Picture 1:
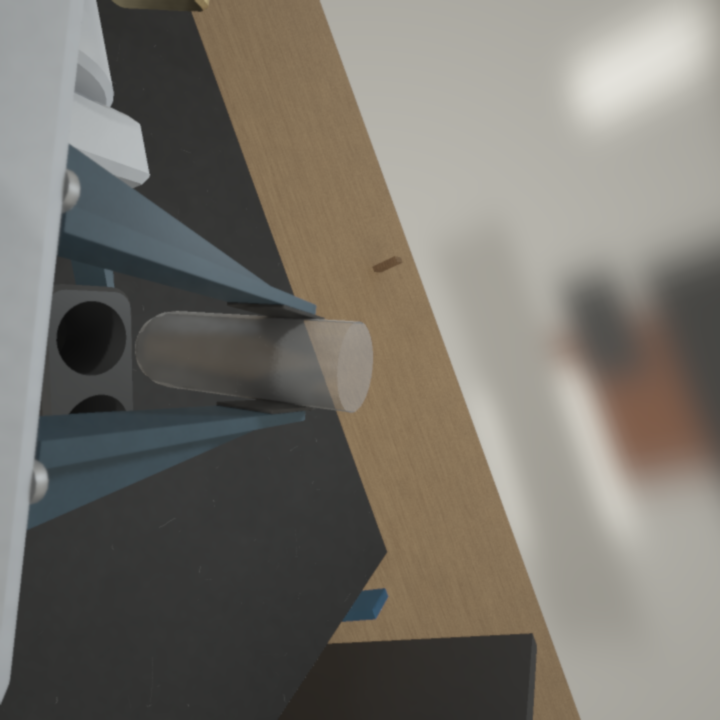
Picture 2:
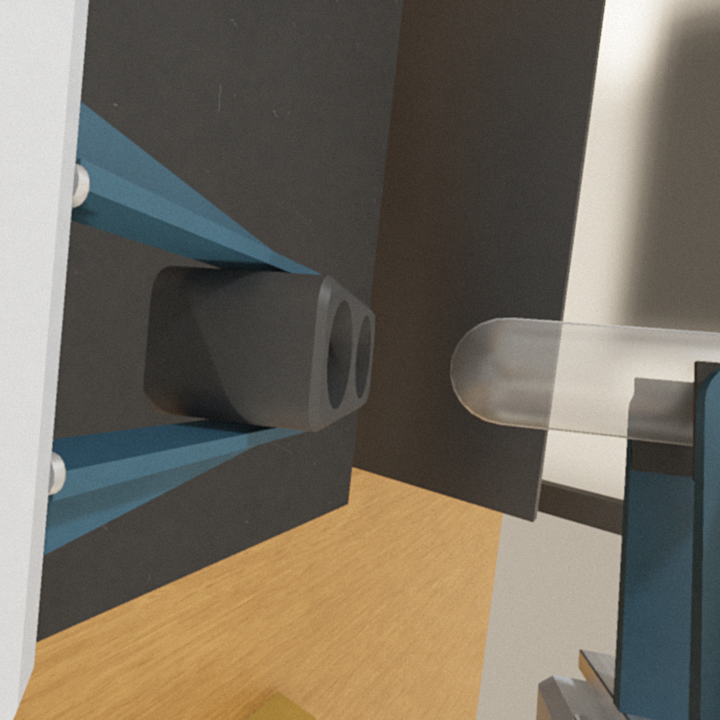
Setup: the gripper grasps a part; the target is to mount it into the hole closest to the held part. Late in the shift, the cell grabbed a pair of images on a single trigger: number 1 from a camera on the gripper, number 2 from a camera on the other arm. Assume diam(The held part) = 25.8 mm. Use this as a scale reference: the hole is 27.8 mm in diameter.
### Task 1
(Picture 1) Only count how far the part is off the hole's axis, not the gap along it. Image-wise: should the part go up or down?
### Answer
Up
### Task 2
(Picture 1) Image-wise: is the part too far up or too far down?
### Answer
Too far down
